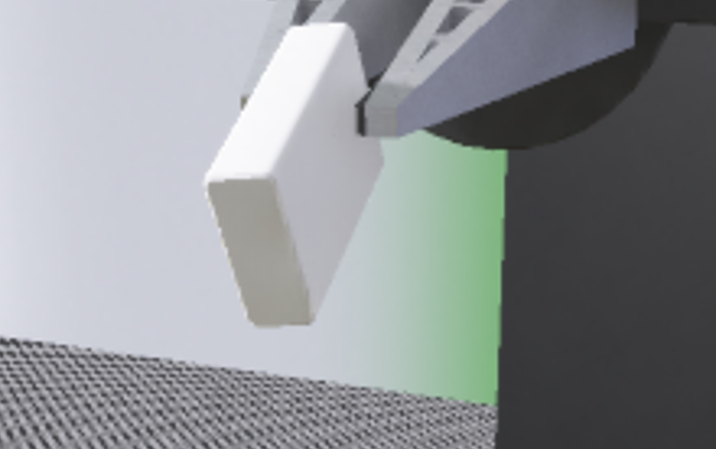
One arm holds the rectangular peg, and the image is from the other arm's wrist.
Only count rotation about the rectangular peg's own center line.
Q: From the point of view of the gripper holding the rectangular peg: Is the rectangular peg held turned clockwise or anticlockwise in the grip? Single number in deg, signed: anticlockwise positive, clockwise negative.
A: -8
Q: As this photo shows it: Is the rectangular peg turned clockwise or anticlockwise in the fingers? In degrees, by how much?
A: Anticlockwise, 8°
